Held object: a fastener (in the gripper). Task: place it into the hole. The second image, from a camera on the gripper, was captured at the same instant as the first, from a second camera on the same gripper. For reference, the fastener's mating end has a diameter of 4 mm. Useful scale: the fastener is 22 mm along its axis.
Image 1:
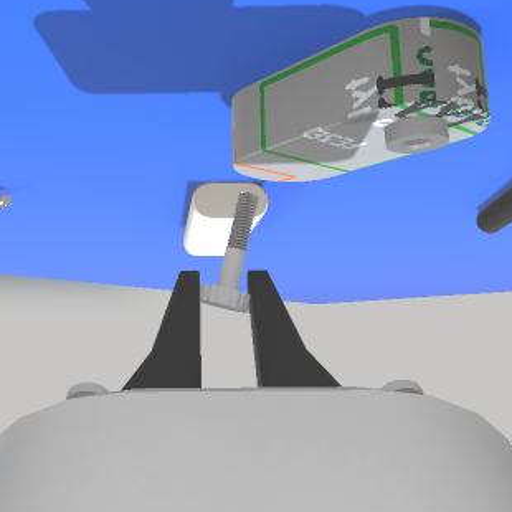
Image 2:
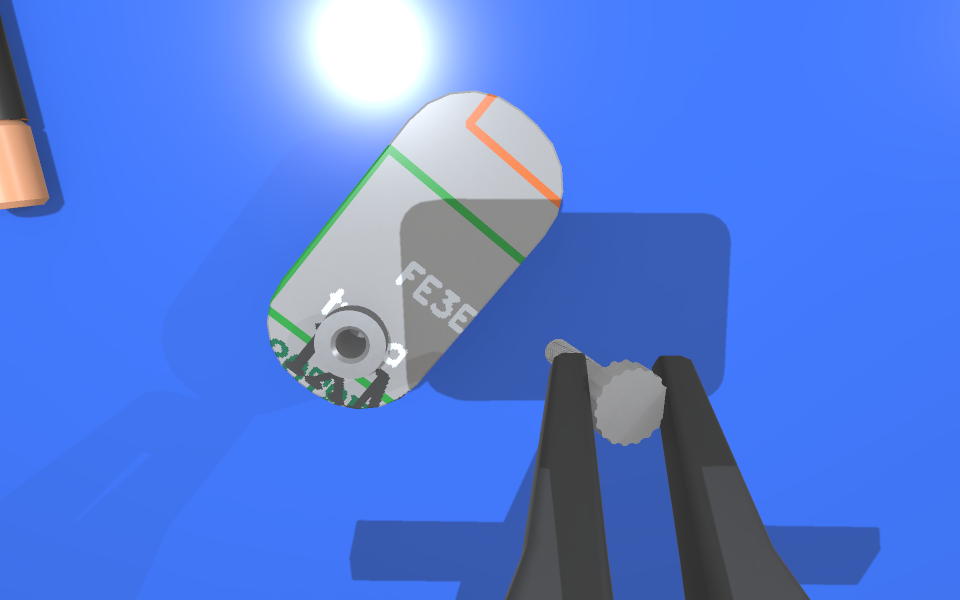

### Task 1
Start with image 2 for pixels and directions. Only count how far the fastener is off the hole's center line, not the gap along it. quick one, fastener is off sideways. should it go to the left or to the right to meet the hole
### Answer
to the left
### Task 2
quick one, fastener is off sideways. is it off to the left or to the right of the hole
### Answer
to the right
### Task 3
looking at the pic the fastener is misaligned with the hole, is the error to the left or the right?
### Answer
to the right
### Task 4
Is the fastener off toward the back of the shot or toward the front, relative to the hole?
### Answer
Toward the front
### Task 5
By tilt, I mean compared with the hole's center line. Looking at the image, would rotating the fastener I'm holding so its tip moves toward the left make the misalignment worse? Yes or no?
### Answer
Yes
